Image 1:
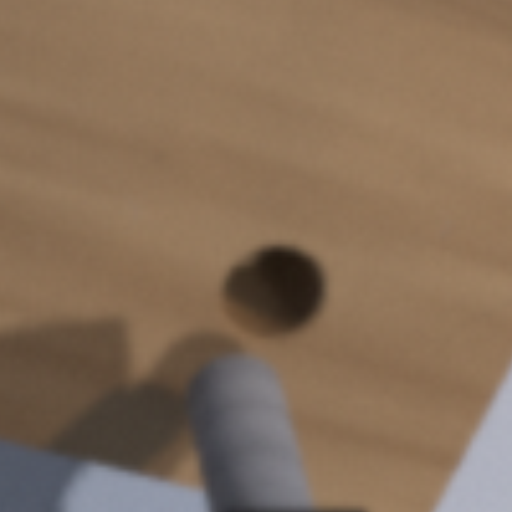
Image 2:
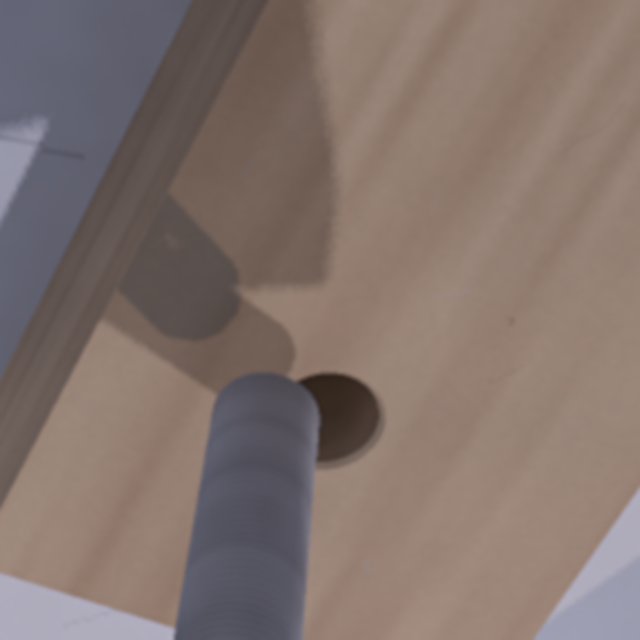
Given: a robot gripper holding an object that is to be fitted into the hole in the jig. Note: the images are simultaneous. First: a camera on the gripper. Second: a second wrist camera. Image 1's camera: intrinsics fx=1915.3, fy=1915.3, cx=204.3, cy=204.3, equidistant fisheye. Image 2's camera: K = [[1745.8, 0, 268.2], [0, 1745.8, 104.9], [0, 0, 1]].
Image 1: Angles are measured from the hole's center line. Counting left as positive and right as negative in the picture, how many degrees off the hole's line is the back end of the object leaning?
4.5°
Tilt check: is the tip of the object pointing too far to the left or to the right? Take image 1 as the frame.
right
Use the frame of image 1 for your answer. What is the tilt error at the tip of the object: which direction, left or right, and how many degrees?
Right, 4.5°
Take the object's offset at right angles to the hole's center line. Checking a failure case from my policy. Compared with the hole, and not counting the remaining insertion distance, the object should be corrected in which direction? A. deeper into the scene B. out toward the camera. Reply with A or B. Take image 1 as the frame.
B
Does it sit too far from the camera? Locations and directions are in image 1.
Yes.
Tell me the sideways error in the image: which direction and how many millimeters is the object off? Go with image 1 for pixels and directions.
Left, 6 mm
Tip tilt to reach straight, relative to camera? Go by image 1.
7.8° away from the camera.
